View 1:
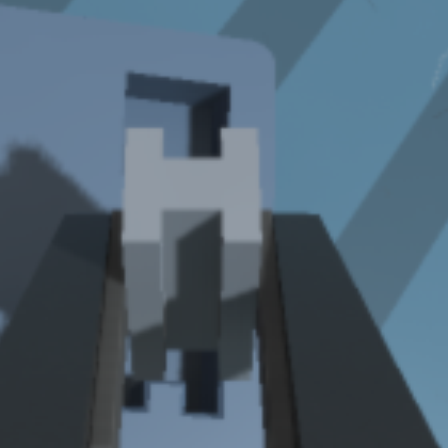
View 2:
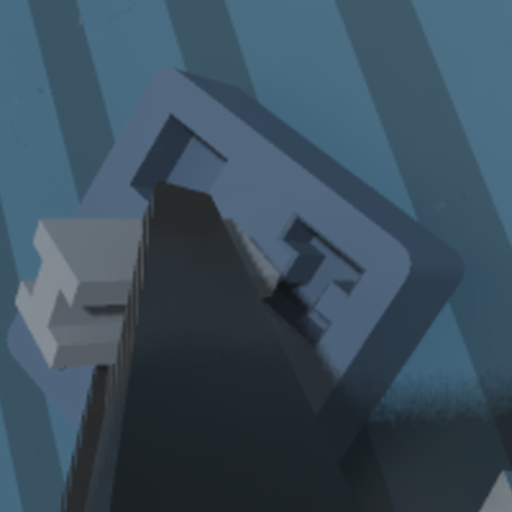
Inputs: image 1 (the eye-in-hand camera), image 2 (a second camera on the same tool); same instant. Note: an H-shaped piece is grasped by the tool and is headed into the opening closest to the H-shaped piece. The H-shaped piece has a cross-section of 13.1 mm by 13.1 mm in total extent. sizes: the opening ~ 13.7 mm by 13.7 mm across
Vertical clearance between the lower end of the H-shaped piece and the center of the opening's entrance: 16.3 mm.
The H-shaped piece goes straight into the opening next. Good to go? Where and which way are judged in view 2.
No. Tilt the H-shaped piece's rear end 3.8 degrees toward the top of the picture and 21.1 degrees nearer to the camera, pivoting on its leading end. Move the H-shaped piece 1.0 mm toward the top of the picture and 0.7 mm nearer to the camera. Then slide it straight in.
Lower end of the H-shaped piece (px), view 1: (191, 326)
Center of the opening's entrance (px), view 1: (167, 352)
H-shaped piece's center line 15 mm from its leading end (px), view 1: (191, 260)
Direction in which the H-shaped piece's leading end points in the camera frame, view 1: [0.00, 0.63, 0.78]
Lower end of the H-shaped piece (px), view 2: (239, 285)
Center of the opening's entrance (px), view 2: (303, 280)
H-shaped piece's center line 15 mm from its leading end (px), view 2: (147, 288)
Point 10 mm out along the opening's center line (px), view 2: (268, 279)
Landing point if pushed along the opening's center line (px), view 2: (299, 287)
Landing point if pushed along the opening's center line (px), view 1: (158, 352)
